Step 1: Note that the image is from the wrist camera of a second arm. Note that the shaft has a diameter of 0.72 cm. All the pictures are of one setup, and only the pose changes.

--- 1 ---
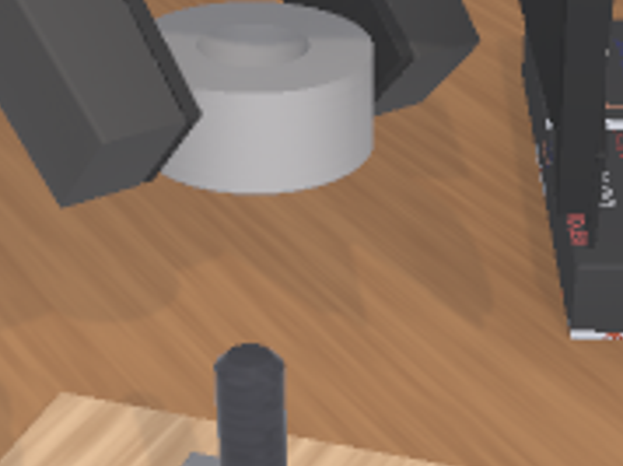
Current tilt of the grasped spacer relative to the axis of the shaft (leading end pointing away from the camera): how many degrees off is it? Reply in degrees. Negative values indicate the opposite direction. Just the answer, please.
0
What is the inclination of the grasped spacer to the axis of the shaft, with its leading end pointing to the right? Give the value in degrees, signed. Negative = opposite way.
0
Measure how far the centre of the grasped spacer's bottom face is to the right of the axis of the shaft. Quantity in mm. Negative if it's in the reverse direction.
1.5
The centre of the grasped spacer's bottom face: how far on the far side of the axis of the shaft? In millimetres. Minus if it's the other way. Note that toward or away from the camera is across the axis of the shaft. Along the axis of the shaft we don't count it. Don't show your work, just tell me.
0.1
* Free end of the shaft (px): [249, 355]
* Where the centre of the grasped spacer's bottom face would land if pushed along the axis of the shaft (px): [264, 354]
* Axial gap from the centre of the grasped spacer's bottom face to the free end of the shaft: 23.6 mm

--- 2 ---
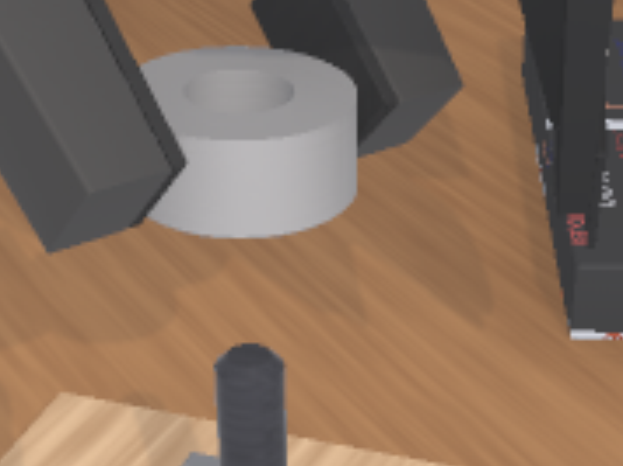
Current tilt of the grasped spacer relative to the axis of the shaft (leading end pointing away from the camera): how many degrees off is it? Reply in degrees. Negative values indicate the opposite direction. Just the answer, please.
0
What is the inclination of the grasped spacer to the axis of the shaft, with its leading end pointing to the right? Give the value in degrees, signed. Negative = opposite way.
0
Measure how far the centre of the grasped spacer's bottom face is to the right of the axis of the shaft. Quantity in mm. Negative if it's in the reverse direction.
0.0
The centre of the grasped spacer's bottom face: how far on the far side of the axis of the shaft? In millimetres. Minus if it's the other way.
0.0
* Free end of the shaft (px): [249, 355]
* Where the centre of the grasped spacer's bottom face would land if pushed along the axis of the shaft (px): [249, 355]
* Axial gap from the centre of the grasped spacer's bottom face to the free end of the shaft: 19.1 mm

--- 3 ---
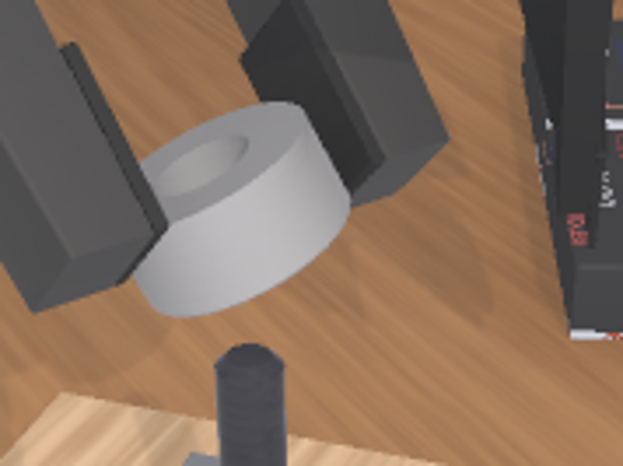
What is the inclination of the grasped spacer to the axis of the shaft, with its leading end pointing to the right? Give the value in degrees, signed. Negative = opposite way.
26
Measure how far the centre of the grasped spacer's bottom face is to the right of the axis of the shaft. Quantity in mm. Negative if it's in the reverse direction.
0.6
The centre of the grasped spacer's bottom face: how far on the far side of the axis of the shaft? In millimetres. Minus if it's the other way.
-1.7
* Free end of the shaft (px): [249, 355]
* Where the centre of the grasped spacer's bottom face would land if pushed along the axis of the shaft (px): [255, 363]
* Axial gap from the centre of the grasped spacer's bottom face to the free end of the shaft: 13.1 mm

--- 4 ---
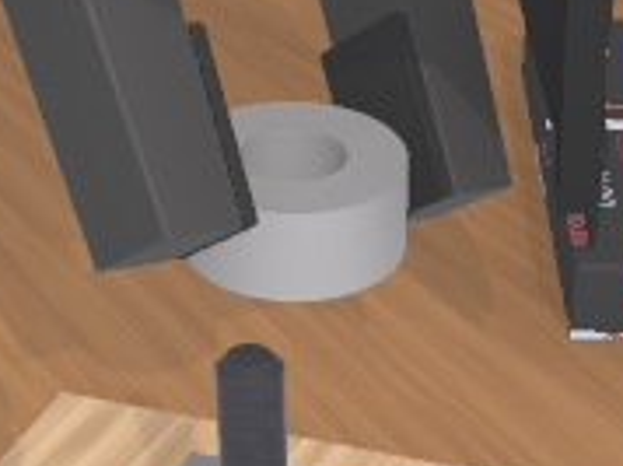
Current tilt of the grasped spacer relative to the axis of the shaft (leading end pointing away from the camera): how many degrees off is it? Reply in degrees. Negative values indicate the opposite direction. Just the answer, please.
4
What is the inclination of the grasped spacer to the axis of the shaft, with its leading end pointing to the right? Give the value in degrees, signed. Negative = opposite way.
0
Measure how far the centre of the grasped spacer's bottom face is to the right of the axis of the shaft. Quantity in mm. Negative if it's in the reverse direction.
4.9
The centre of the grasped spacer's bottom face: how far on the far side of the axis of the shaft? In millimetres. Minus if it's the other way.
0.9
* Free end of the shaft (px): [249, 355]
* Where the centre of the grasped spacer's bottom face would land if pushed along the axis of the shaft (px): [297, 349]
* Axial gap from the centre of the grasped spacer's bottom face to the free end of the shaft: 12.5 mm

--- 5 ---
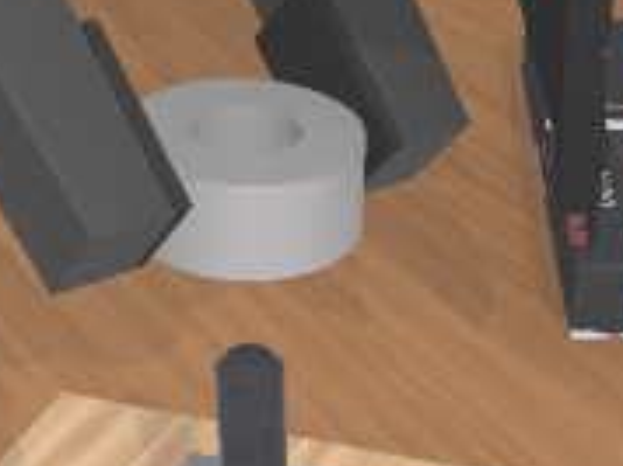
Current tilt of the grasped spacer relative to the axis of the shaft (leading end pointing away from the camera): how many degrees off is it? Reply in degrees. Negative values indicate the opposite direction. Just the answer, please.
2
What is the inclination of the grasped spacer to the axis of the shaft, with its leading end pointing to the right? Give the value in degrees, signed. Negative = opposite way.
-2
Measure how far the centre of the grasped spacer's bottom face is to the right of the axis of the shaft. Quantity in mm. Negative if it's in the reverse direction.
0.2
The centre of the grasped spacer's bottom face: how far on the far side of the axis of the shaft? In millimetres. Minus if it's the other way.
-3.4
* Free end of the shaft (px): [249, 355]
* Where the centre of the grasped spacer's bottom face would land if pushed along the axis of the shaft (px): [251, 372]
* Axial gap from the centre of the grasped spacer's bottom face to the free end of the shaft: 16.9 mm

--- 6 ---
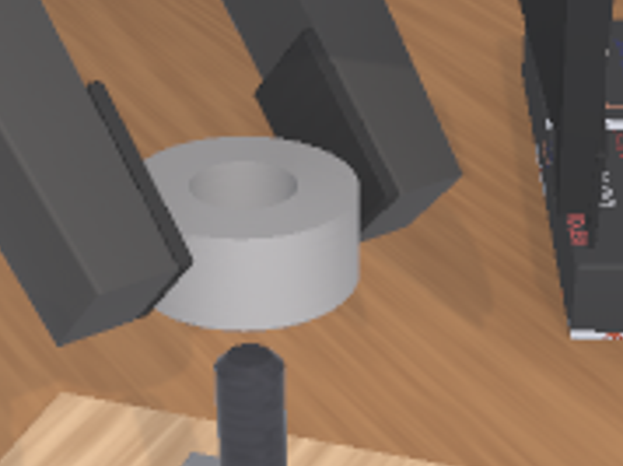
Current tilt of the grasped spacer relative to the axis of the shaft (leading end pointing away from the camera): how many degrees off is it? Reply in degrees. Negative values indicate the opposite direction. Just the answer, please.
0
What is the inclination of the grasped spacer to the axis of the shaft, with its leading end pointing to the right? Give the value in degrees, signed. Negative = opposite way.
0
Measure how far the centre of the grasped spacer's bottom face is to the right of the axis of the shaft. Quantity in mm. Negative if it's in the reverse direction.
0.1
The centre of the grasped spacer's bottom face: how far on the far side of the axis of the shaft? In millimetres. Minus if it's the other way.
-1.4
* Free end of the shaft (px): [249, 355]
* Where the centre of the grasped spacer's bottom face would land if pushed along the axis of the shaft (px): [250, 362]
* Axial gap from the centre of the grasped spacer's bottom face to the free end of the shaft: 10.1 mm

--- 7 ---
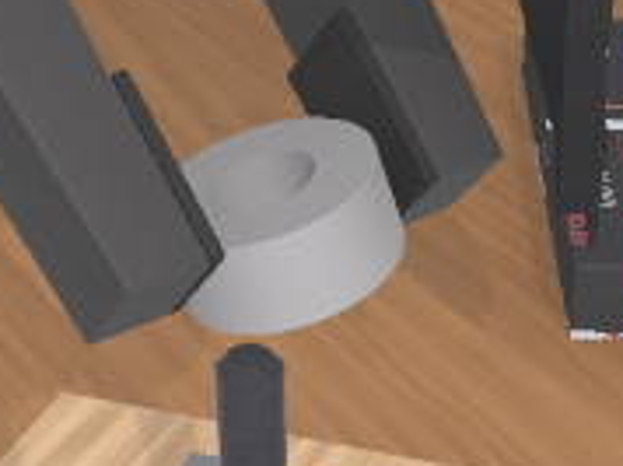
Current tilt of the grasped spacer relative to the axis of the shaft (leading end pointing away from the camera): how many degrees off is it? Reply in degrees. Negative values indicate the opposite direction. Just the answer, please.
3
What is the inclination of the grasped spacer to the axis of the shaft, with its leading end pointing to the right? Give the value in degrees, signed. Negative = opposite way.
17
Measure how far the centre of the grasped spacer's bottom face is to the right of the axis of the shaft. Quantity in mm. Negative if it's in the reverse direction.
4.9
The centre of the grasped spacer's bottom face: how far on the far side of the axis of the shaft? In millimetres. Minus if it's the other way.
-5.3
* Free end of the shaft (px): [249, 355]
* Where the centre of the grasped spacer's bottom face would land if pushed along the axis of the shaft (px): [298, 381]
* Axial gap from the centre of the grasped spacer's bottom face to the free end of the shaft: 13.2 mm

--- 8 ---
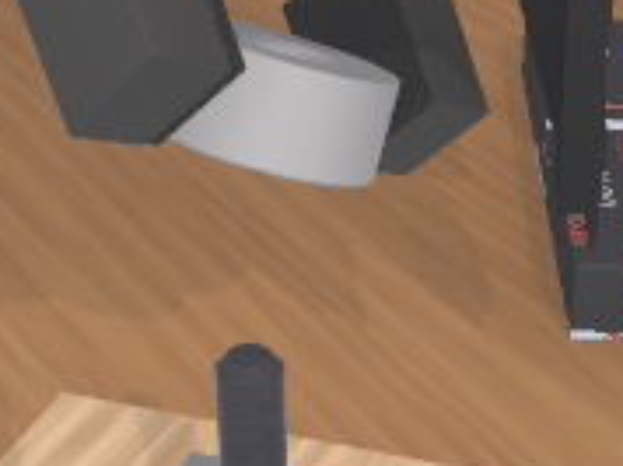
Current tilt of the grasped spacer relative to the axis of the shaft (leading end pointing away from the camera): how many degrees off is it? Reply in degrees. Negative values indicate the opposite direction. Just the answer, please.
-14
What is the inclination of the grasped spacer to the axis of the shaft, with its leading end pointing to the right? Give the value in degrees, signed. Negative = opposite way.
-16
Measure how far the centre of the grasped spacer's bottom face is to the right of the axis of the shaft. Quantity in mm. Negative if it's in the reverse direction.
1.7
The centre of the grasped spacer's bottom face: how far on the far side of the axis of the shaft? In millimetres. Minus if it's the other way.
-2.3
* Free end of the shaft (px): [249, 355]
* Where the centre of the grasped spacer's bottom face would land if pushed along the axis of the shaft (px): [266, 366]
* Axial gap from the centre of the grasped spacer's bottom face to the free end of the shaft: 24.1 mm
